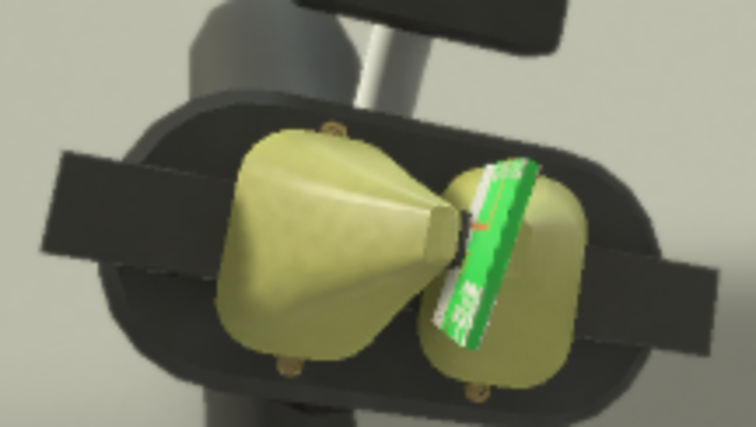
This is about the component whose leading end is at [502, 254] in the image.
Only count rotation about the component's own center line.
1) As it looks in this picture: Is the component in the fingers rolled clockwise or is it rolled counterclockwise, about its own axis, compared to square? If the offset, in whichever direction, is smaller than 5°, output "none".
clockwise

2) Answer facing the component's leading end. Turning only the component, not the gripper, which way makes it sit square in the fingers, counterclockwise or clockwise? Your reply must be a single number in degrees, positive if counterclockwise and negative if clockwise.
8

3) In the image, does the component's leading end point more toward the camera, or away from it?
toward

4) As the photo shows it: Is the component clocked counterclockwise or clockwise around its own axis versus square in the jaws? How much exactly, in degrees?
clockwise, 8°

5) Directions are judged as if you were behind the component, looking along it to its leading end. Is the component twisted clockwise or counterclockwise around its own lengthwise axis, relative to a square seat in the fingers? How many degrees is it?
counterclockwise, 8°
